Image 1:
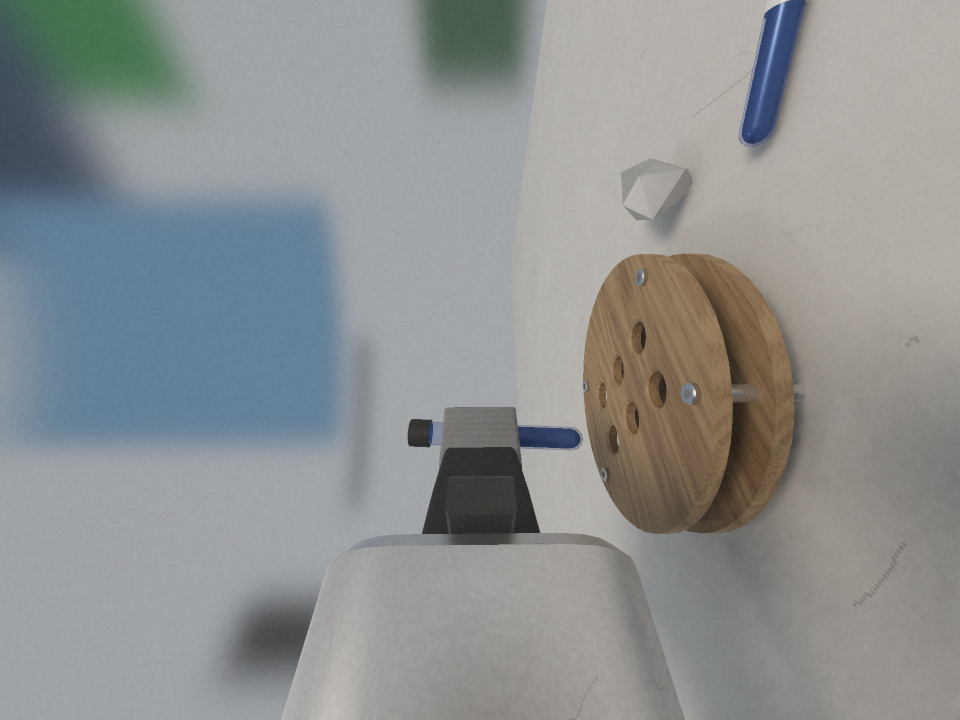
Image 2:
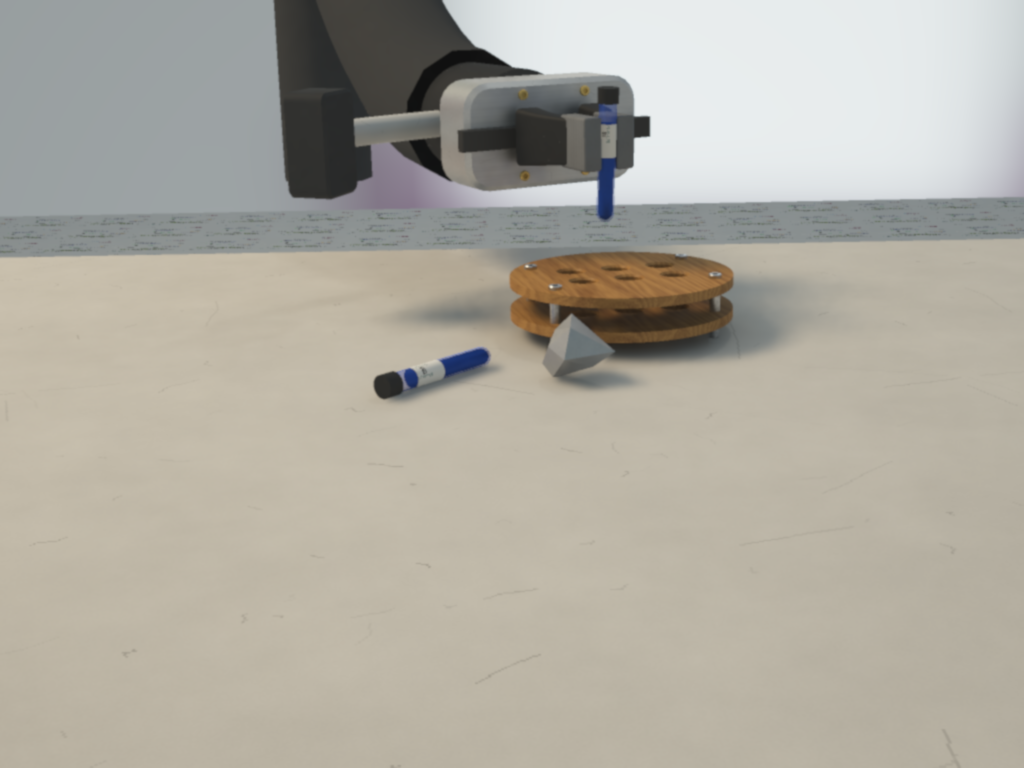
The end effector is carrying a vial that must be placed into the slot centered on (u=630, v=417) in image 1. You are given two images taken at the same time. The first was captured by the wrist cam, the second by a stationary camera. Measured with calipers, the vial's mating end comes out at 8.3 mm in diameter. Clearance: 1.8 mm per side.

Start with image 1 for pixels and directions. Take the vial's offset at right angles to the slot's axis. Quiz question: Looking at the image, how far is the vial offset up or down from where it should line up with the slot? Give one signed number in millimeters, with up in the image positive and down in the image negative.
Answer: -7.4 mm
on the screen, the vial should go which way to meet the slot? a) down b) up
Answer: b
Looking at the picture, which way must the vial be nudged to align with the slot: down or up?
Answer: Up
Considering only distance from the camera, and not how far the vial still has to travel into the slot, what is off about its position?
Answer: It is too close to the camera
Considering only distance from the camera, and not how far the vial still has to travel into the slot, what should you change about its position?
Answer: Move it farther from the camera
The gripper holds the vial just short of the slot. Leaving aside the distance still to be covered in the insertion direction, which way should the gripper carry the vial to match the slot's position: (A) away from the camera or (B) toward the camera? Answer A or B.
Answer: A
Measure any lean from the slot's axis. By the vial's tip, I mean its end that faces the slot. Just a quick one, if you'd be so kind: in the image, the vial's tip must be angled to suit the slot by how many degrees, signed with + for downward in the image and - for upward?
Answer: -3°
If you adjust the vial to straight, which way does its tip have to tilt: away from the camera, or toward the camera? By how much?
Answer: Away from the camera, 2 degrees
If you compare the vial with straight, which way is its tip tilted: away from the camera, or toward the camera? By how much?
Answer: Toward the camera, 2 degrees
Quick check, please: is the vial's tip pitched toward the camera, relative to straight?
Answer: Yes
